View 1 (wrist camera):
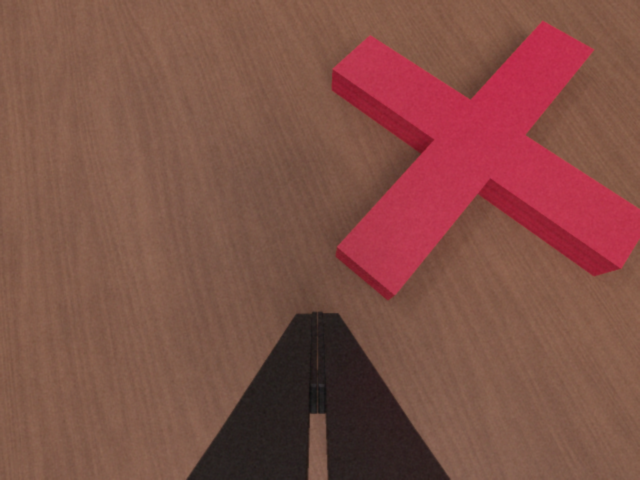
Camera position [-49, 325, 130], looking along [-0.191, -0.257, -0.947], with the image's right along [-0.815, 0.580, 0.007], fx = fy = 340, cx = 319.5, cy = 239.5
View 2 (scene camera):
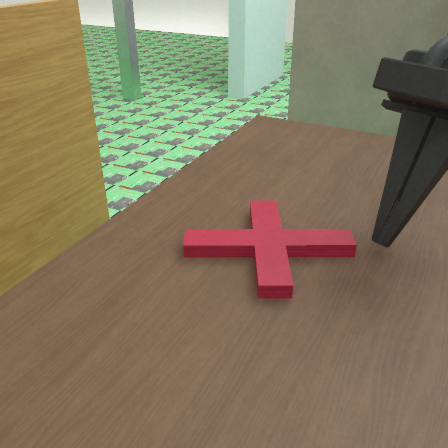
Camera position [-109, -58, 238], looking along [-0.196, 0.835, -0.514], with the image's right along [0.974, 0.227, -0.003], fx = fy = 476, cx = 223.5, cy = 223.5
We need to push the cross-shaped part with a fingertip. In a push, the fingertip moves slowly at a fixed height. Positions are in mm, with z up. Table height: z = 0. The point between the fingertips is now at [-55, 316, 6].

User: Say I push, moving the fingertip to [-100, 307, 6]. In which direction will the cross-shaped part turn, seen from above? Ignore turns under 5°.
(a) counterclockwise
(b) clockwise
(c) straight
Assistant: c

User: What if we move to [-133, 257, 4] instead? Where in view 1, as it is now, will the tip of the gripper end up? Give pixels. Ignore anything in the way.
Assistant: [381, 110]

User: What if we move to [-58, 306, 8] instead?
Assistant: [306, 293]

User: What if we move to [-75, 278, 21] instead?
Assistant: [300, 195]
